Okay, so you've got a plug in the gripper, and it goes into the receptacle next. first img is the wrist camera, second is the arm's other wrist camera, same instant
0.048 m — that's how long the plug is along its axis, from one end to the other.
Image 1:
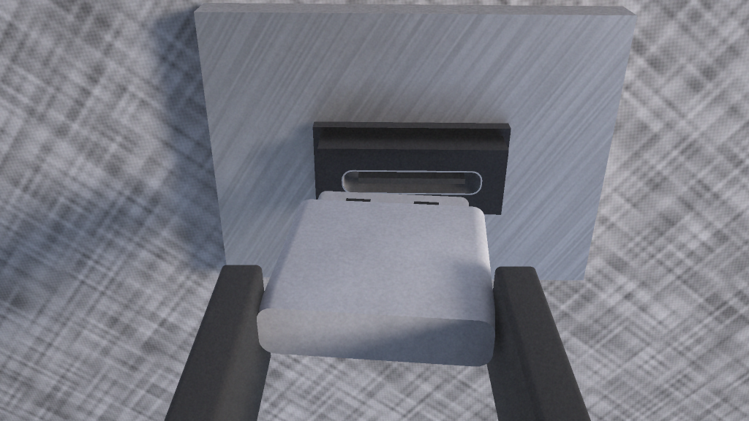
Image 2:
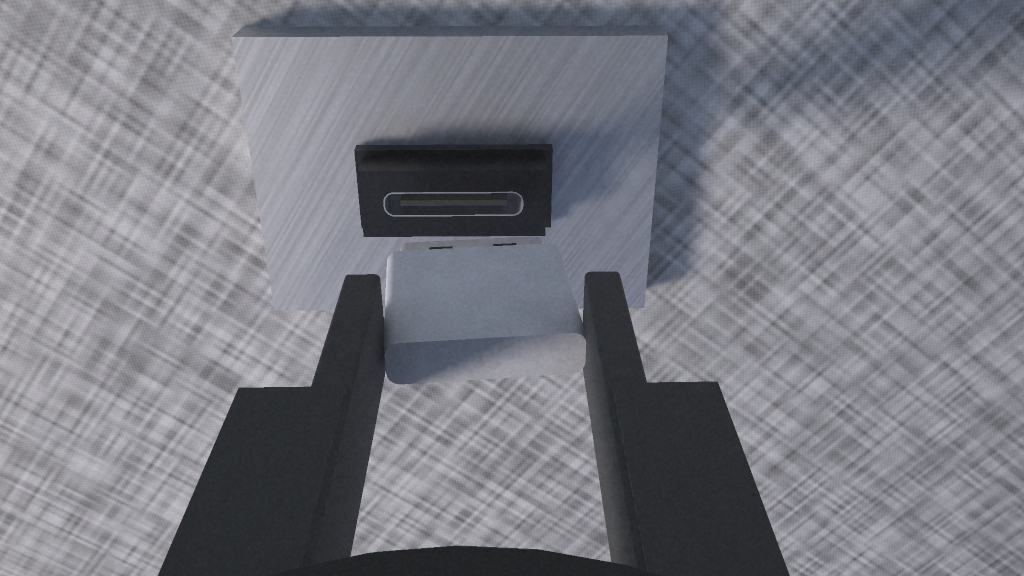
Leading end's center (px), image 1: [393, 203]
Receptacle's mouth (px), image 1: [411, 182]
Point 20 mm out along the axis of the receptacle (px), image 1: [415, 221]
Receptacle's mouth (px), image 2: [453, 204]
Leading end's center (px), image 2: [472, 248]
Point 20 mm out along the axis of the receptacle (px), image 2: [449, 238]
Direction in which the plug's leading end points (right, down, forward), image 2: [-0.10, -0.50, 0.86]
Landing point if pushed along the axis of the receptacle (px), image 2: [473, 216]
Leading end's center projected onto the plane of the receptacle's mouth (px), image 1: [391, 169]
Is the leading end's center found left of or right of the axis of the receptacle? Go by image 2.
Right
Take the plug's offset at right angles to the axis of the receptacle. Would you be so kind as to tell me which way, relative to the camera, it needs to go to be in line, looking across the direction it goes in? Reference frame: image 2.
Toward the camera
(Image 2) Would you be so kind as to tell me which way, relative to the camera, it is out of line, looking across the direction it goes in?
Away from the camera
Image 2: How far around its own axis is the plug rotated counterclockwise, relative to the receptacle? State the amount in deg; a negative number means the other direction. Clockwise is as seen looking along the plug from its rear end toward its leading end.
0
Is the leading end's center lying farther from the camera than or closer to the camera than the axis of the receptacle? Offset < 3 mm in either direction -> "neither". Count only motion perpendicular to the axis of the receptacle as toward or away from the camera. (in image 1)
Closer
